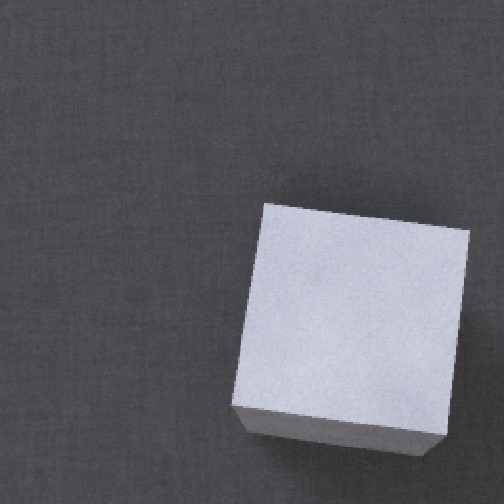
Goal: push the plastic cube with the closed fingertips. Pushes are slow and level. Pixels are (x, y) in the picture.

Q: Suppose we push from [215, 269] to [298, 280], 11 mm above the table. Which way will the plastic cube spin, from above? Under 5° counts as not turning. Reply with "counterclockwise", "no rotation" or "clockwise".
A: clockwise
